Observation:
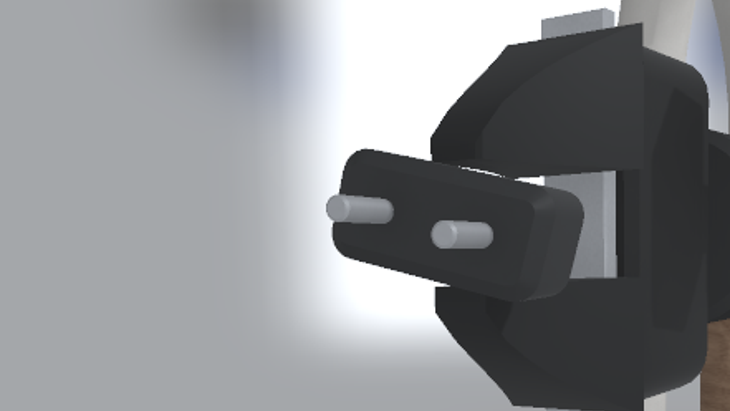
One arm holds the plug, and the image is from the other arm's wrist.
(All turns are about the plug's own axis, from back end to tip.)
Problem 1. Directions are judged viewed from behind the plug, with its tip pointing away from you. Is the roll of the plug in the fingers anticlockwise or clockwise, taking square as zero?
anticlockwise

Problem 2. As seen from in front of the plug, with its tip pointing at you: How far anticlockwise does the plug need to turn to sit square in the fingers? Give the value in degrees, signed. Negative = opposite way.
15
